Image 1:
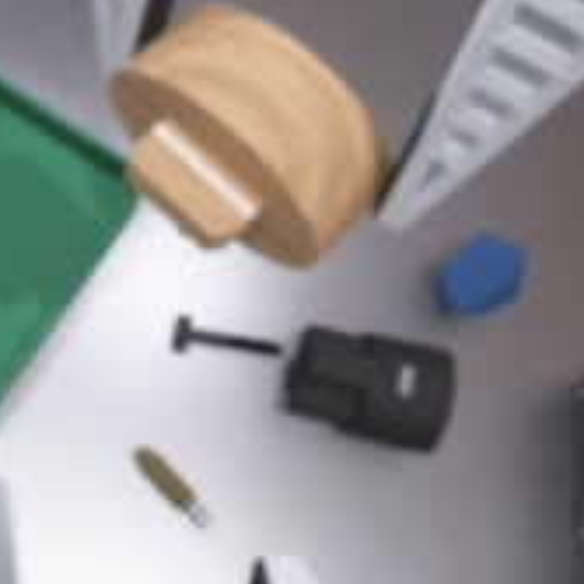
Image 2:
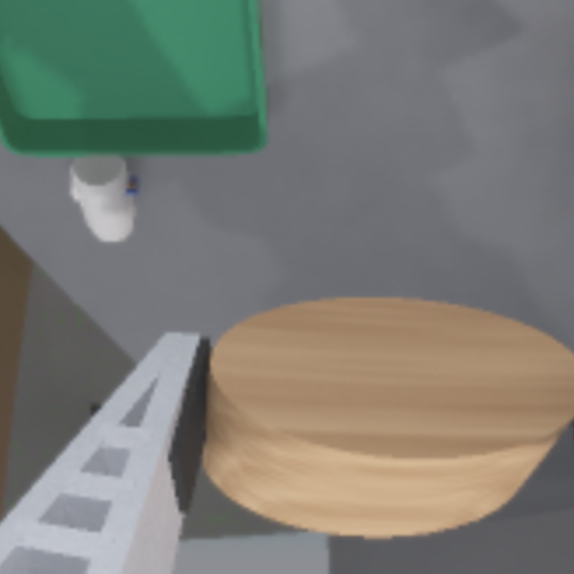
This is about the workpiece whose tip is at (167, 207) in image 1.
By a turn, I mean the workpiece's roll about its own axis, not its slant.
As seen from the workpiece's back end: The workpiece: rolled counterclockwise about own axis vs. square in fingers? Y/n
yes
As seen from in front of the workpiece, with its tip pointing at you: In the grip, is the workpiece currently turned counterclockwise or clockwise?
clockwise
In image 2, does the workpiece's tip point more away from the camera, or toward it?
away
